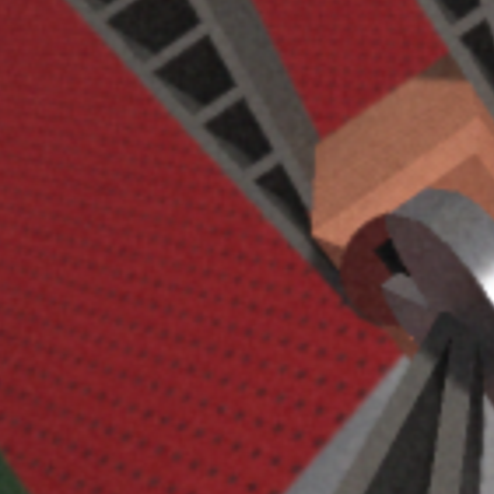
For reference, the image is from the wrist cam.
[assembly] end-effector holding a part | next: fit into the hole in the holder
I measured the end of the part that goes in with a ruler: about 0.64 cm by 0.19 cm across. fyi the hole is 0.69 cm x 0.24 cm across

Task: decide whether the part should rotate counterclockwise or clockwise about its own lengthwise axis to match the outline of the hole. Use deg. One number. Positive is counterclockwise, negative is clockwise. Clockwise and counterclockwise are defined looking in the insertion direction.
4
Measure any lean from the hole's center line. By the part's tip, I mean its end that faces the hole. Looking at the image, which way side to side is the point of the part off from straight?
Left
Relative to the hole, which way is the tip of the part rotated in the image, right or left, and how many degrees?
Left, 11 degrees
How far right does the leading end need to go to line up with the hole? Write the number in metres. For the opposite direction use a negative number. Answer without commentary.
0.0002
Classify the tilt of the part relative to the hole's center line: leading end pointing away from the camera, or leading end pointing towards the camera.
Away
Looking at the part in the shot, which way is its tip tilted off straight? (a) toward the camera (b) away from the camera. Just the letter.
b
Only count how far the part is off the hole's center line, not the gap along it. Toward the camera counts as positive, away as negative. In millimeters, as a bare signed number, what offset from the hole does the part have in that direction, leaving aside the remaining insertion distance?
6.6
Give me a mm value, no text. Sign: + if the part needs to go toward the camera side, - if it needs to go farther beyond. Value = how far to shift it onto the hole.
-6.6
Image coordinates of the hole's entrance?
[402, 268]
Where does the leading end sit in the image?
[403, 308]
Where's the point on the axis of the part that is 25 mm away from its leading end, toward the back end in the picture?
[476, 345]
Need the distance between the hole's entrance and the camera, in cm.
16.1 cm
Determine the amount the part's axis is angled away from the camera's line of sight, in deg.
13°
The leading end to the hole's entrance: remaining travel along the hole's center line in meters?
0.0234 m
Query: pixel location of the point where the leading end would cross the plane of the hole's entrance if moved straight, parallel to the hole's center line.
[394, 207]
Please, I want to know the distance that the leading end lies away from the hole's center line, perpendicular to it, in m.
0.0066 m
